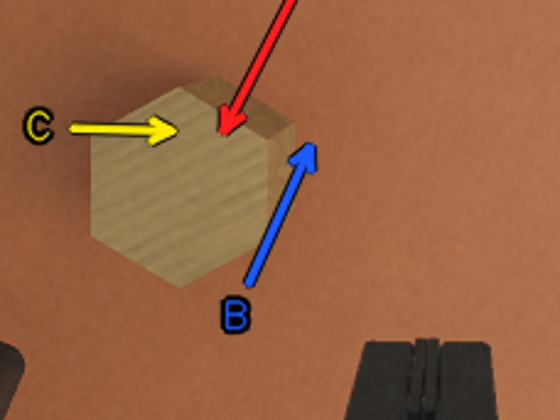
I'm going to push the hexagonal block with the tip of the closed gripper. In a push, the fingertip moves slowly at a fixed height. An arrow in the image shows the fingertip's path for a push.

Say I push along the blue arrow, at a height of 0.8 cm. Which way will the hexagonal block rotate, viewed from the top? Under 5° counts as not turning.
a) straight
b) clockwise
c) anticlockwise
c

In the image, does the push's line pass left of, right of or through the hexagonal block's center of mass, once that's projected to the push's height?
Right of it

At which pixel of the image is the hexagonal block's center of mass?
(200, 174)

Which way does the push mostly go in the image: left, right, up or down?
up

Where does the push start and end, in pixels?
From (248, 283) to (309, 147)
